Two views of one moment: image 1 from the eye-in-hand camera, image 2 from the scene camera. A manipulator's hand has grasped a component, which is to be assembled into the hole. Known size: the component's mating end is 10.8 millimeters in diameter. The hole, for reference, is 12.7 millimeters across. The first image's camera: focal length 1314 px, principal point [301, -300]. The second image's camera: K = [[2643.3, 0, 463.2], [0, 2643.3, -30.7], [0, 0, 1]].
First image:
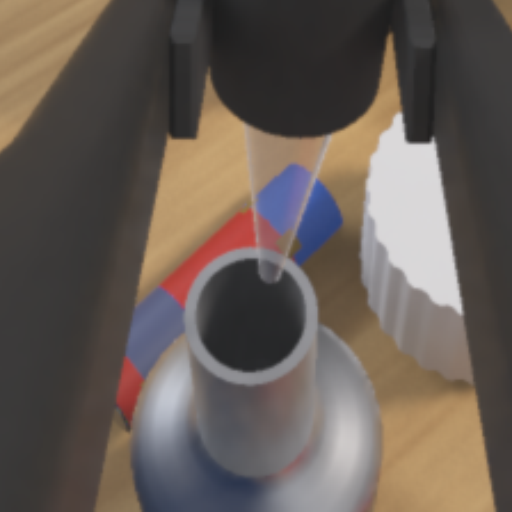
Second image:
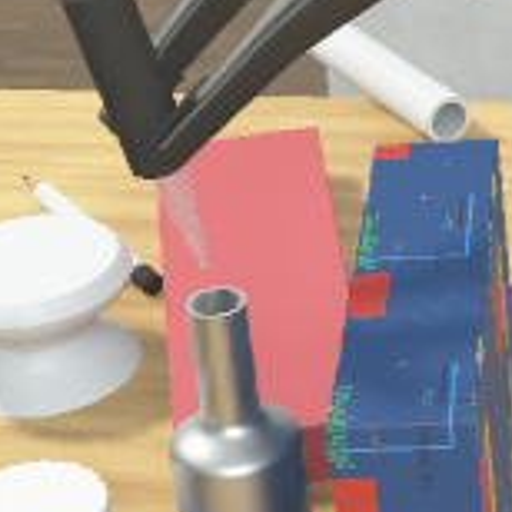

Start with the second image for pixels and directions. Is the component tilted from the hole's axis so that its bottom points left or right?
Right
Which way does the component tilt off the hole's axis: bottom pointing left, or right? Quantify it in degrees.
Right, 12°
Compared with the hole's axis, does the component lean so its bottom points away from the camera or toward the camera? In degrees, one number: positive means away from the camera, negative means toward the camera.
+2
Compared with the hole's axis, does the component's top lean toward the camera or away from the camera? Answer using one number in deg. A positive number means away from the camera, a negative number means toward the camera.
-2
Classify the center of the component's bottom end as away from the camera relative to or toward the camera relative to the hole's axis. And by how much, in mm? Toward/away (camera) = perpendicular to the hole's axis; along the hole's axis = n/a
Away, 1.8 mm
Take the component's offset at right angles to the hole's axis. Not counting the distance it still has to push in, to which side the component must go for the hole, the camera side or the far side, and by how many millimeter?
To the camera side, 1.8 mm.
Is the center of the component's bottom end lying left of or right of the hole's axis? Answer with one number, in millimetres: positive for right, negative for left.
-1.3
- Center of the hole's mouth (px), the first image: [251, 313]
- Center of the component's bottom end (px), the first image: [269, 274]
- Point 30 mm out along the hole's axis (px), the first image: [245, 191]
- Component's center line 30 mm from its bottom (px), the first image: [293, 84]
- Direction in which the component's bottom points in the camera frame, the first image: [-0.09, 0.84, 0.53]
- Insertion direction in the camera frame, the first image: [-0.01, 0.72, 0.69]
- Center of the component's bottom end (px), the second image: [205, 264]
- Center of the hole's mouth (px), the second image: [216, 302]
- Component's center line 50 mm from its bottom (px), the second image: [138, 99]
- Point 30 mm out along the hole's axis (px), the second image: [201, 197]
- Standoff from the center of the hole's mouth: 10.1 mm
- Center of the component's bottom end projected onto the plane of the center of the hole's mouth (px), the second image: [210, 299]
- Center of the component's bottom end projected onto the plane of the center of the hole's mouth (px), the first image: [270, 311]
